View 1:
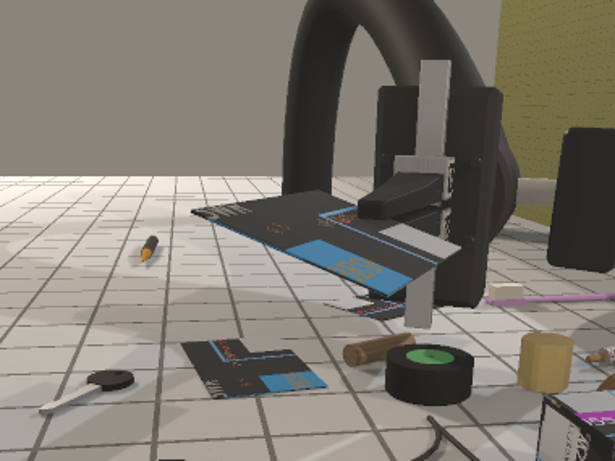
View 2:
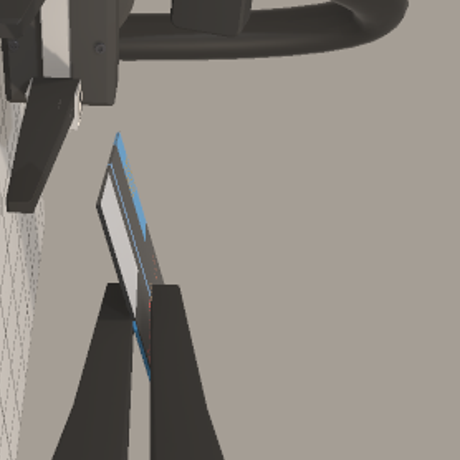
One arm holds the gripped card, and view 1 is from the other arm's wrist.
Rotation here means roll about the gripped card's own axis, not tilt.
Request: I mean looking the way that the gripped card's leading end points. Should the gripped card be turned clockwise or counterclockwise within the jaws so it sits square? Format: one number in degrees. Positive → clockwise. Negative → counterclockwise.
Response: +17

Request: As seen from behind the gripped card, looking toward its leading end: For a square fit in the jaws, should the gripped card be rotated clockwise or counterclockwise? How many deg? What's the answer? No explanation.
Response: 17° clockwise
